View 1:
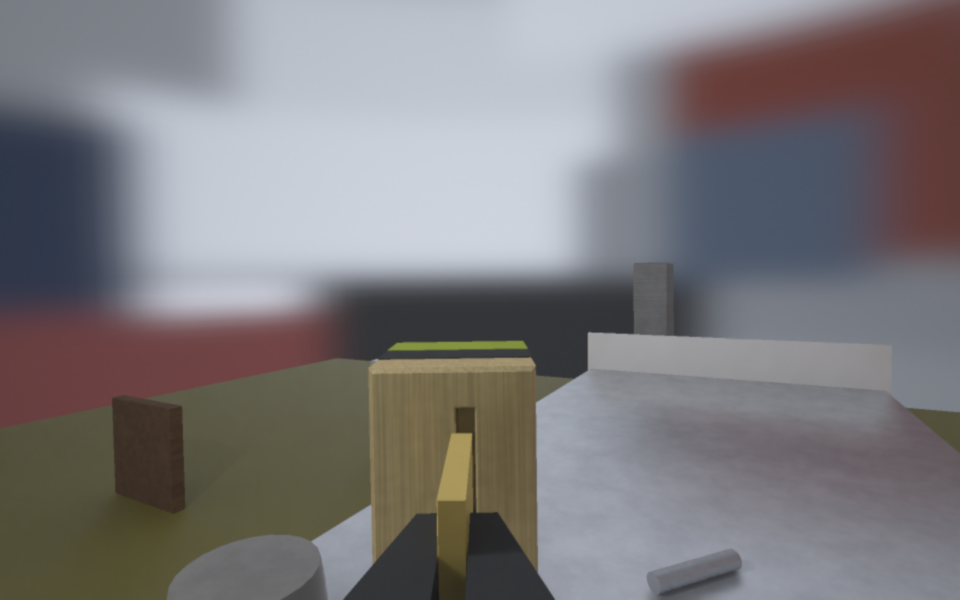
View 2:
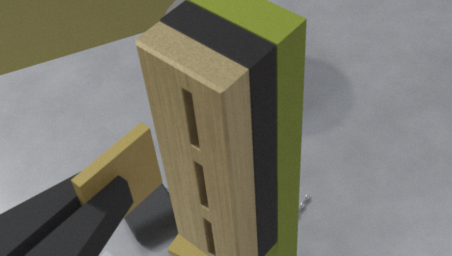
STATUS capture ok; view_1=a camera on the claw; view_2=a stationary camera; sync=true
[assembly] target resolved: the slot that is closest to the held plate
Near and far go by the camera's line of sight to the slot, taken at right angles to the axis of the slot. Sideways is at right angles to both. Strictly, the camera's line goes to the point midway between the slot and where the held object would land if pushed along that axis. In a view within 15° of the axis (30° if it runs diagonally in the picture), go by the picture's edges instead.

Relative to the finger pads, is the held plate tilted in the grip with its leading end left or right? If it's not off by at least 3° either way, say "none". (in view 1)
none

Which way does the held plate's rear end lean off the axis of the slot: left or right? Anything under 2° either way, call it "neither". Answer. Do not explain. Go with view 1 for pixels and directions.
neither

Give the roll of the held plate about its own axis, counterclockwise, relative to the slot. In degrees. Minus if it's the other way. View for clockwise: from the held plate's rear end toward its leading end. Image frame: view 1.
0
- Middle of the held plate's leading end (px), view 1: [462, 506]
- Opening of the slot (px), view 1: [466, 470]
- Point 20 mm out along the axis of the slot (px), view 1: [463, 495]
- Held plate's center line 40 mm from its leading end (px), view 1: [454, 591]
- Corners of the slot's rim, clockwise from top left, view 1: [455, 408], [474, 408], [476, 532], [457, 532]
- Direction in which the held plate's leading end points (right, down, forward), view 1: [0.01, -0.03, 1.00]
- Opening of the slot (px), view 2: [190, 120]
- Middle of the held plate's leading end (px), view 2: [152, 153]
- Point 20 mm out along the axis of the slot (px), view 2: [164, 143]
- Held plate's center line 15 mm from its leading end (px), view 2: [131, 172]
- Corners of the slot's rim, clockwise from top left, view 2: [180, 87], [191, 93], [199, 150], [190, 144]
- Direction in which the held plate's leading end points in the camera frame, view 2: [0.65, -0.60, 0.46]
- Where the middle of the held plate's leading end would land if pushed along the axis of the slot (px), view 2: [190, 120]
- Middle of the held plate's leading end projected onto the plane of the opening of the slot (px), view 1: [466, 469]
